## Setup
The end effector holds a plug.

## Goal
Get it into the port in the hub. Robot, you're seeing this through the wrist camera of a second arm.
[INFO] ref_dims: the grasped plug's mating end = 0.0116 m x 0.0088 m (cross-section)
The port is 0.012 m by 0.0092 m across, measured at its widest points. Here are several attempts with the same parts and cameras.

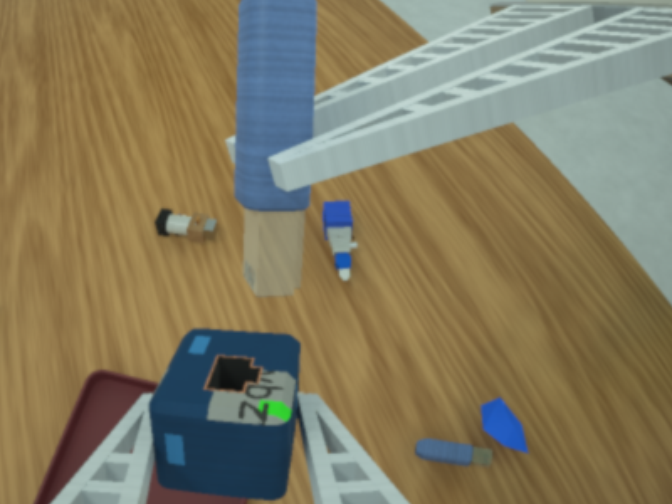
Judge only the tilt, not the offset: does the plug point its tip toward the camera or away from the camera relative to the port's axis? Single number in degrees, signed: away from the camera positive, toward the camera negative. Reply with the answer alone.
-5
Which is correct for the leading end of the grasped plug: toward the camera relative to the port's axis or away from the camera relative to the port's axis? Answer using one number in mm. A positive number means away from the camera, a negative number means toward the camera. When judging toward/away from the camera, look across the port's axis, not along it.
-1.3
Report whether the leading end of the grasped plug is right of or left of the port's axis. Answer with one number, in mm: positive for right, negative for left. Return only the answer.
7.1
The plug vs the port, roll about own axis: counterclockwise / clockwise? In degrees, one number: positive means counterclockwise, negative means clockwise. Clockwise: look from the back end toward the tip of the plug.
20
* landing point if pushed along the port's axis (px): x=266, y=376
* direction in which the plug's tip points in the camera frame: [-0.02, 0.97, 0.22]

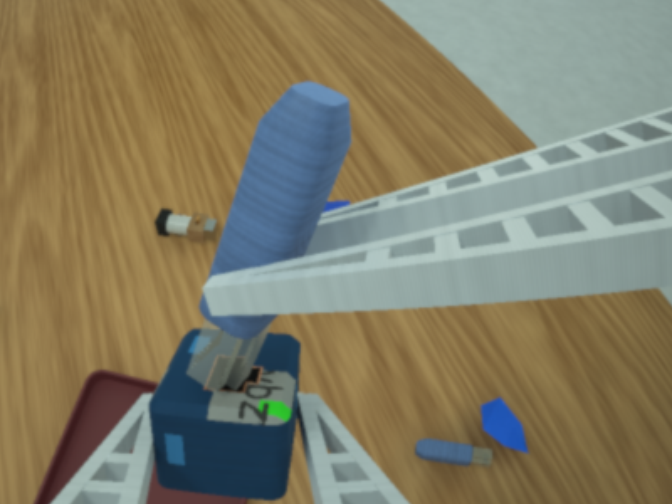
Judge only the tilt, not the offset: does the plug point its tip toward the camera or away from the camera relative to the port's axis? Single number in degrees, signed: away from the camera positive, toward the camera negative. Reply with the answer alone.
14
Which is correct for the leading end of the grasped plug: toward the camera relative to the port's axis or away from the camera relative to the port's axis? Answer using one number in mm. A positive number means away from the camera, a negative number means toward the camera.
-3.1
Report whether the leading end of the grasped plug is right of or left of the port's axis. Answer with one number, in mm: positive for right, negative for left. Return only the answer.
-2.4
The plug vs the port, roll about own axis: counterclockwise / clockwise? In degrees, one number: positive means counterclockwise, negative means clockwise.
-20
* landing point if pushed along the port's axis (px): x=217, y=382
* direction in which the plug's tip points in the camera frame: [-0.27, 0.82, 0.50]

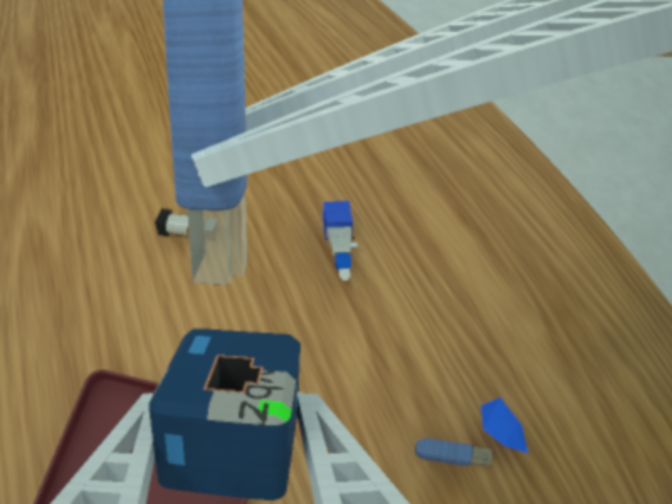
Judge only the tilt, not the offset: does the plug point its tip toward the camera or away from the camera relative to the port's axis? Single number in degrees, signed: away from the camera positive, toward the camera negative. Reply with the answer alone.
7
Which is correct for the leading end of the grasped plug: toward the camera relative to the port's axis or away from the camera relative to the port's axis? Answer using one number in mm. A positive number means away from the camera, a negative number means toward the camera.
5.0
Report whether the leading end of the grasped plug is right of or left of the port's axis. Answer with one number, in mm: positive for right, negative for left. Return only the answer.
-2.1
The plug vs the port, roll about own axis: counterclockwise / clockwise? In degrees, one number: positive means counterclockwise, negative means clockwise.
0
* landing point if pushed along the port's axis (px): x=219, y=360
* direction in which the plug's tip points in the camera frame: [0.03, 0.91, 0.41]

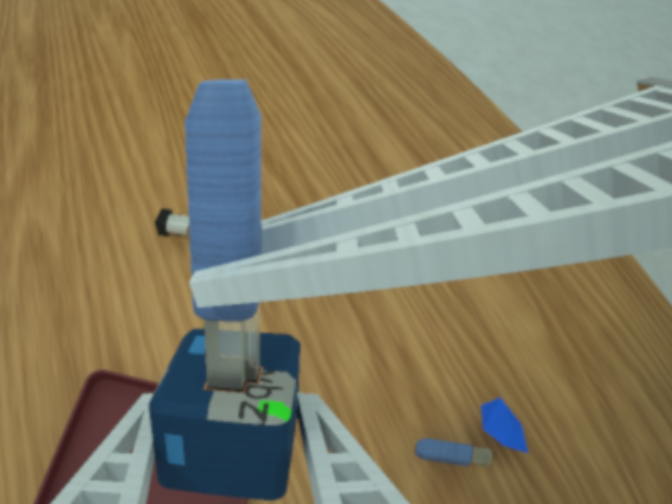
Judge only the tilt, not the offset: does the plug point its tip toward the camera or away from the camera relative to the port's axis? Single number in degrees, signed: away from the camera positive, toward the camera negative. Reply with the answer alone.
0
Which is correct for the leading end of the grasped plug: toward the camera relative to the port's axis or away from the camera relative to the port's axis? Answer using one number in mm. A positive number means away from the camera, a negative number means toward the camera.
0.0
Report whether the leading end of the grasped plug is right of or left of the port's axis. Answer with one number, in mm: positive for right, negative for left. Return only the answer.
0.0
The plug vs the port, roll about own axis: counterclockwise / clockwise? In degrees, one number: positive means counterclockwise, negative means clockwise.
0
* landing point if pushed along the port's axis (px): x=230, y=373
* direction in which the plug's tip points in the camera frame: [0.02, 0.95, 0.30]

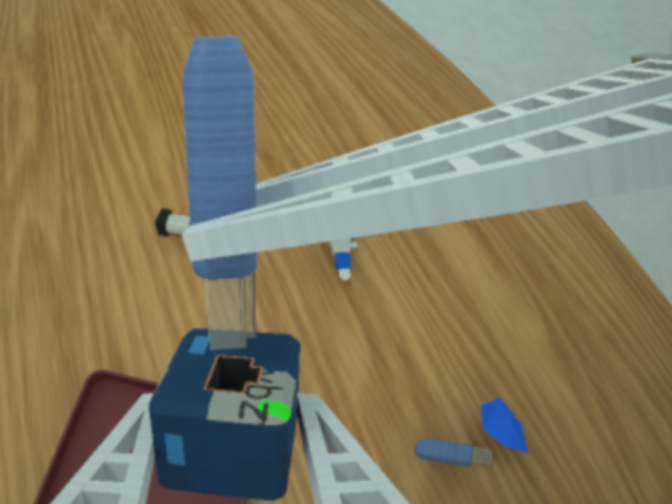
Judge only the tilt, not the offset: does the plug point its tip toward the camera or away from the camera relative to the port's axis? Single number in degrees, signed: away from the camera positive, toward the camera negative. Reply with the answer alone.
2
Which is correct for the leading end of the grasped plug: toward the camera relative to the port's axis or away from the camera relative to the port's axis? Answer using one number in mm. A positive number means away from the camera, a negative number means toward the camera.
2.5
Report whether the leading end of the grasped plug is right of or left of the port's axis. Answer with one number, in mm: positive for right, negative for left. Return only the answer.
-0.6
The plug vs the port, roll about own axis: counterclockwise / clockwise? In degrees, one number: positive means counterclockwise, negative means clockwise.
15
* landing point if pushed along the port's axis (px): x=227, y=366
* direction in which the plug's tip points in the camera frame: [0.03, 0.94, 0.34]

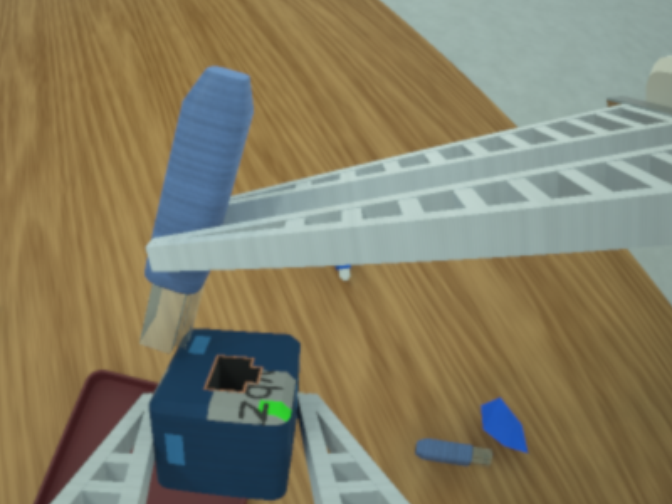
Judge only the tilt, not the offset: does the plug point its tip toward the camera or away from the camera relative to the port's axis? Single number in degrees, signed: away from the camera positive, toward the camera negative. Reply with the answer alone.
7
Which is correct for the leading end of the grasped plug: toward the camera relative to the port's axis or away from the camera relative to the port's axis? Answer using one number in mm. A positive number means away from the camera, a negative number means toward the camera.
10.3
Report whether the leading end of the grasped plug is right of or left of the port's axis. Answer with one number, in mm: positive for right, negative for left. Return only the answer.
-13.2
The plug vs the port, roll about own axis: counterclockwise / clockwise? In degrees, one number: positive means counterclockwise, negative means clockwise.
0
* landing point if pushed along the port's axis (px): x=163, y=350
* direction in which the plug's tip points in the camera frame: [-0.25, 0.89, 0.38]

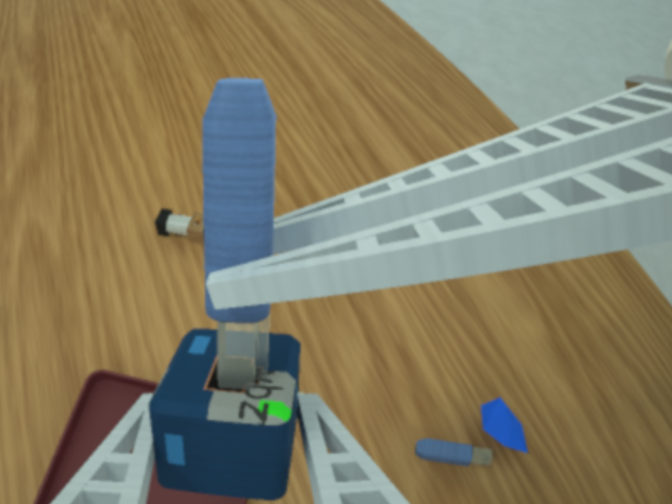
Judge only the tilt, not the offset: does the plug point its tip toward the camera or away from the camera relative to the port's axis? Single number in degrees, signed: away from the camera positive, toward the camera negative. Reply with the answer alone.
2
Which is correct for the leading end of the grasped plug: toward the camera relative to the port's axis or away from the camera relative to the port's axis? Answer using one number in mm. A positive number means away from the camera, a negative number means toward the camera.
-0.3
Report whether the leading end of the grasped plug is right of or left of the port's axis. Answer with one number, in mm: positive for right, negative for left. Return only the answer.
1.7
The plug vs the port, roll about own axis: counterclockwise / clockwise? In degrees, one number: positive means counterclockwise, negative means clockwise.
4
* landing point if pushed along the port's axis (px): x=238, y=374
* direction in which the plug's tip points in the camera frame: [0.00, 0.94, 0.33]

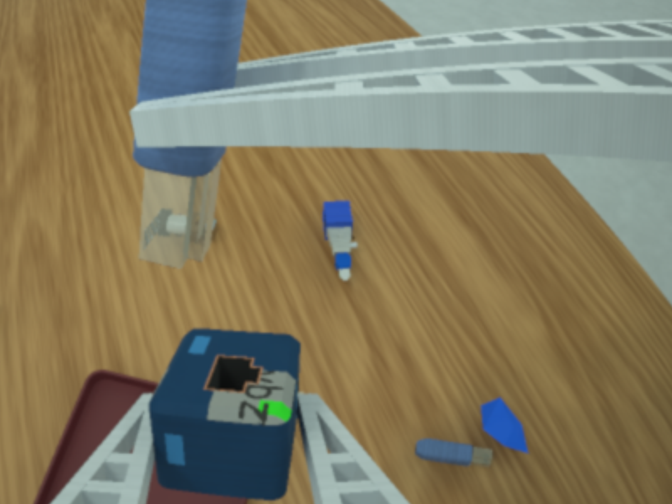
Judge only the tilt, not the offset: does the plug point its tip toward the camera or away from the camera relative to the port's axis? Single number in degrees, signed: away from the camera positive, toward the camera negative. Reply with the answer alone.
10
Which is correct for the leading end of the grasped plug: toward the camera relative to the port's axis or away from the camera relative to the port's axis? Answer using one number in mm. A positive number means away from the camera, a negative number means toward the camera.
-11.5
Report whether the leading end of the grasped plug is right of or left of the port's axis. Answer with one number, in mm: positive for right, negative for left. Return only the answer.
-9.1
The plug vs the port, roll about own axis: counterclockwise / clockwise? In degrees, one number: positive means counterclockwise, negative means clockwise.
-2
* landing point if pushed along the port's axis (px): x=182, y=410
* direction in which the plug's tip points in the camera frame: [-0.13, 0.88, 0.46]
